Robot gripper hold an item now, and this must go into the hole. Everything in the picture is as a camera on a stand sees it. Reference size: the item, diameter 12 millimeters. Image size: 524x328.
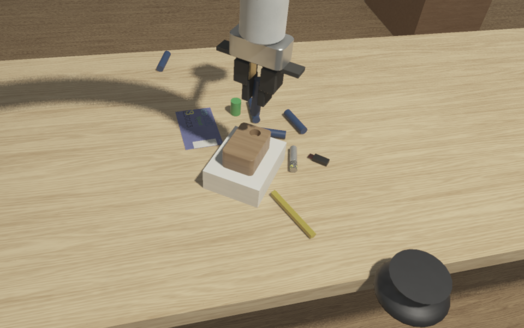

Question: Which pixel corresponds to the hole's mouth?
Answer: [255, 132]

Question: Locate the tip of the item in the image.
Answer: [254, 113]

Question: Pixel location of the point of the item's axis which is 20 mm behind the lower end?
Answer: [256, 99]

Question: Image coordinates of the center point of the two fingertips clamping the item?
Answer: [256, 98]

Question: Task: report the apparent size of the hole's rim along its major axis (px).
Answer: 11 px

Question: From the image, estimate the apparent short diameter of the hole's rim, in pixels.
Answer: 7 px

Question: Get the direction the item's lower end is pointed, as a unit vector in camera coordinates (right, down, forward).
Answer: [-0.12, 0.75, 0.65]

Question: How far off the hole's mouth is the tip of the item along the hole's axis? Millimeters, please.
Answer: 34.3 mm

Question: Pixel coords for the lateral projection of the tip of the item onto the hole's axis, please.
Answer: [256, 111]

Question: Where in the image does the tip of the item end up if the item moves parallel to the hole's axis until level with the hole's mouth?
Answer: [253, 135]

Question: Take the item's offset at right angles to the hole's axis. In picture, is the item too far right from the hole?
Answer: No

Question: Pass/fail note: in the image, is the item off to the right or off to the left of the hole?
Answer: Off to the left

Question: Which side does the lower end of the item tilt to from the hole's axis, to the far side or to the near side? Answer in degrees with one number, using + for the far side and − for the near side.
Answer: -3

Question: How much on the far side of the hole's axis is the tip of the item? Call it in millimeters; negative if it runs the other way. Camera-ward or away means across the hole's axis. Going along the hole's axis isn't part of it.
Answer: -4.5

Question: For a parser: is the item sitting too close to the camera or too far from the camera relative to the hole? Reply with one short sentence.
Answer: It is too close to the camera.
